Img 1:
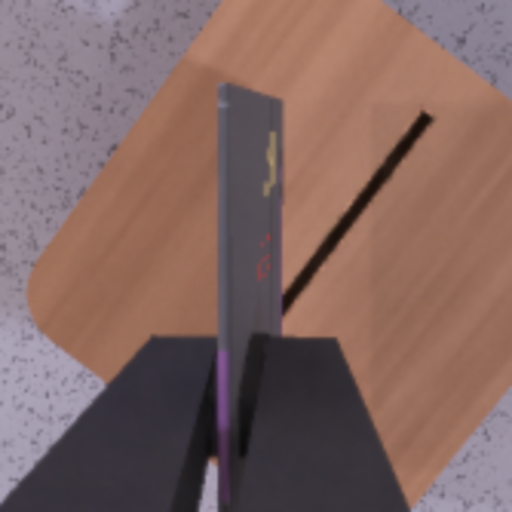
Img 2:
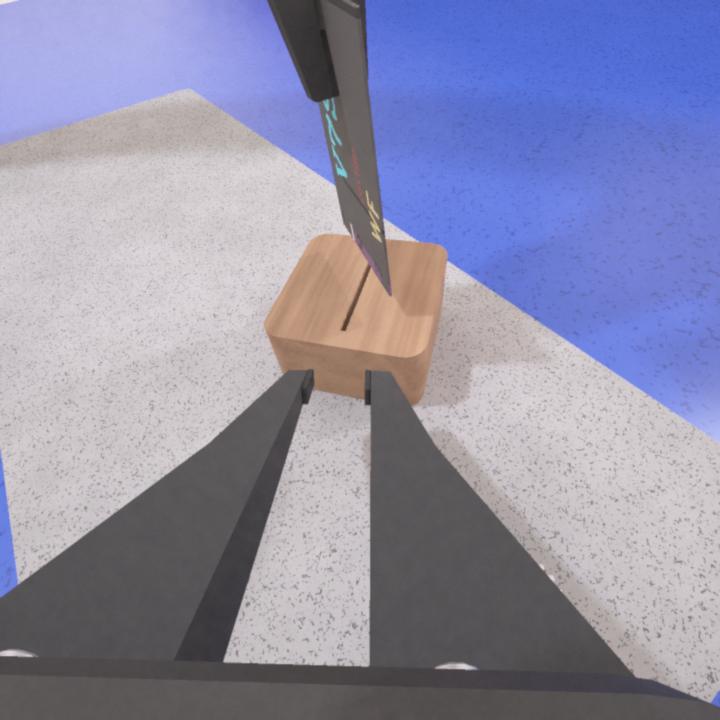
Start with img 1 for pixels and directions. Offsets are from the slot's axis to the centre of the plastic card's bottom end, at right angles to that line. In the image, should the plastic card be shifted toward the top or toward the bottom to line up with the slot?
Toward the top
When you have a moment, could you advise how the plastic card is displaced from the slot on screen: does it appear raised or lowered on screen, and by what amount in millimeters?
Lowered, 2.9 mm
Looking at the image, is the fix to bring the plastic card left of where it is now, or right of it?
The fix is to bring it right.
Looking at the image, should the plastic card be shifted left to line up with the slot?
No
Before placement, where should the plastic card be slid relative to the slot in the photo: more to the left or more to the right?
It should be slid more to the right.
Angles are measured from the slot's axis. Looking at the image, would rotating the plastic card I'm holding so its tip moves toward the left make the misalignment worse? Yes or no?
Yes
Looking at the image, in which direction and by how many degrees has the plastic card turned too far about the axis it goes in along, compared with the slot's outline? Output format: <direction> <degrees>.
counterclockwise 37
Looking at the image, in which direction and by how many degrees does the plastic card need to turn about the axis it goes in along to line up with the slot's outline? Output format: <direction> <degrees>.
clockwise 37
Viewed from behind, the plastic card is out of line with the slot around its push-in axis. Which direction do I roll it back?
Clockwise
